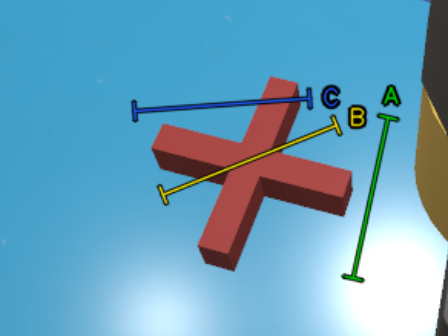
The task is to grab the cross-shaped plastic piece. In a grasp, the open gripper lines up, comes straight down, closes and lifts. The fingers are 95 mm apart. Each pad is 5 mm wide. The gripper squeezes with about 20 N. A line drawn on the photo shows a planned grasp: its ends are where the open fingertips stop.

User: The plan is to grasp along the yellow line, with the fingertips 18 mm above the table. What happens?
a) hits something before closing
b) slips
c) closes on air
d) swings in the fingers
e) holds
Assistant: e
